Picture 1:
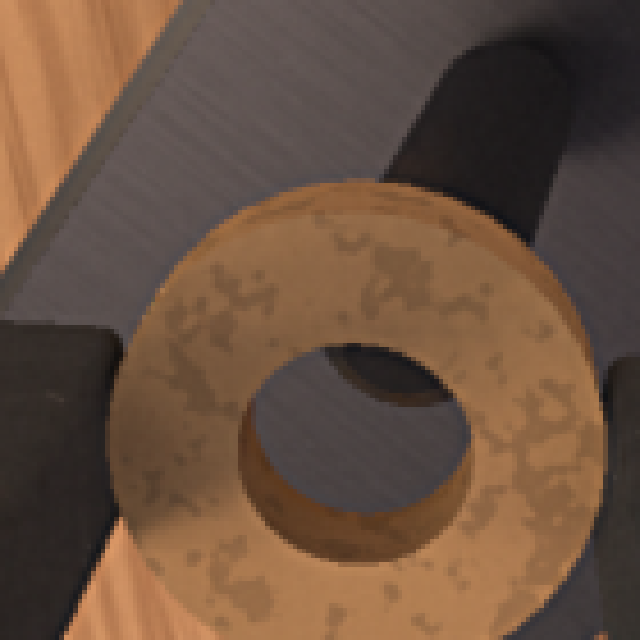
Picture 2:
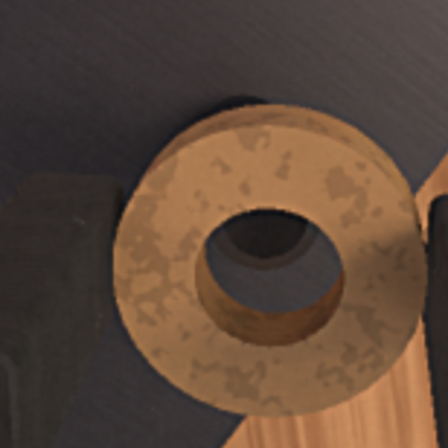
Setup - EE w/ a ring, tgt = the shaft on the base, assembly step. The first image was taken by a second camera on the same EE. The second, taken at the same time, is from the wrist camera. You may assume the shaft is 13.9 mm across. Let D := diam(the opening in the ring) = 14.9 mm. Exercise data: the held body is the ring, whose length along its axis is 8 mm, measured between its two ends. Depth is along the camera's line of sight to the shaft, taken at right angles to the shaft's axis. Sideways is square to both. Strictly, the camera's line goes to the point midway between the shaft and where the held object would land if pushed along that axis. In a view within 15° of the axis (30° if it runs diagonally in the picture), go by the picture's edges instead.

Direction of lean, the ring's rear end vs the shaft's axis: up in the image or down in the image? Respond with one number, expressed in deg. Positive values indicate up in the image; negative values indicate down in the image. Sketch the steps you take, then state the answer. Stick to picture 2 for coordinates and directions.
Leading end at [274, 248]
10 mm back along its center line: [268, 285]
If it were straight, that would be at [282, 275]
The difference has a component of 10.3 px down in the image
At about 9.82 px/mm, that's 10.3 / 9.82 = 1.0 mm
Its rear end leans asin(1.0 / 10) = 6° that way, so its leading end points up in the image
=> -6

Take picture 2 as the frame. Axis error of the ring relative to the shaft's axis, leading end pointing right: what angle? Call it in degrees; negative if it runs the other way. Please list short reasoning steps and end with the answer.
Leading end at [274, 248]
10 mm back along its center line: [268, 285]
If it were straight, that would be at [282, 275]
The difference has a component of 14.1 px left
At about 10.23 px/mm, that's 14.1 / 10.23 = 1.4 mm
Its rear end leans asin(1.4 / 10) = 8° that way, so its leading end points right
=> +8

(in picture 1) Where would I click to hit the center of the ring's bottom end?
[364, 411]

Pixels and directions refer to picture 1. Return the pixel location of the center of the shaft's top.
[401, 333]

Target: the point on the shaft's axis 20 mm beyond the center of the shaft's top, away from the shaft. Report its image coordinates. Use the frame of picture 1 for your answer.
[344, 459]

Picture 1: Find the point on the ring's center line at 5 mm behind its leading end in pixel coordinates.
[359, 437]

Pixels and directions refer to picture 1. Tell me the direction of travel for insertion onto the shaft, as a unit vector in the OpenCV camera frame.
[0.18, -0.48, 0.86]

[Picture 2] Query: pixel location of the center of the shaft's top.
[265, 217]

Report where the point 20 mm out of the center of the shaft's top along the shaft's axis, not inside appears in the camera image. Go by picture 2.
[279, 264]

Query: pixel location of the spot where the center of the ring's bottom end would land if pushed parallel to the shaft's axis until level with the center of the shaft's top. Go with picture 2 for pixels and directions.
[266, 219]

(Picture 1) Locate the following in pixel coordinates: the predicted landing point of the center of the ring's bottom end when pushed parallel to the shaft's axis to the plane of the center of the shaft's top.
[400, 330]

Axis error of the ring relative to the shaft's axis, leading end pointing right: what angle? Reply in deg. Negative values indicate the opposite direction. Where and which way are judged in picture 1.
-5

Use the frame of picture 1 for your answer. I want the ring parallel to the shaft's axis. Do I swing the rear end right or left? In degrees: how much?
Left, 5°
